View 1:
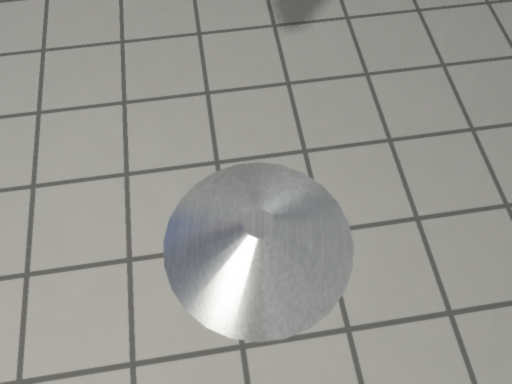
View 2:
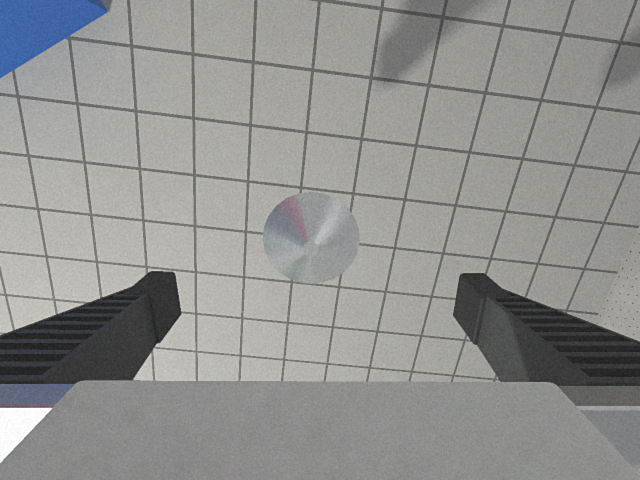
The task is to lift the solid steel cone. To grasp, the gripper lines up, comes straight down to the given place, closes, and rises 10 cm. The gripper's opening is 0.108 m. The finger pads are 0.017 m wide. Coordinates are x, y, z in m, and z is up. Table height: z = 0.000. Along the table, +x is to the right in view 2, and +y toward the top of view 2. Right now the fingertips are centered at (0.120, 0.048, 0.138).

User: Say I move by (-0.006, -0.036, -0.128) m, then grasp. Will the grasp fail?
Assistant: Yes.

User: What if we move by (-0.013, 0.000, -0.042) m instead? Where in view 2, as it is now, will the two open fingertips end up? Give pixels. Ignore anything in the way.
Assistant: (187, 253) and (396, 254)

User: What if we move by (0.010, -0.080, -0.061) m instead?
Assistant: (250, 356) and (415, 357)

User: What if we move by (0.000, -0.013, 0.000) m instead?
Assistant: (183, 322) and (450, 324)

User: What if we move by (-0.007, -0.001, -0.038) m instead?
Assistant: (196, 258) and (410, 260)

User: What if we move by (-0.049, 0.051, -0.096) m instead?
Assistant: (151, 146) and (325, 147)

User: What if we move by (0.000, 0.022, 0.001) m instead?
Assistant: (169, 240) and (464, 242)

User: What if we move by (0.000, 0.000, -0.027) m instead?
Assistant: (202, 265) and (432, 267)

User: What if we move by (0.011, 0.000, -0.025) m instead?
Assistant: (225, 267) and (458, 269)
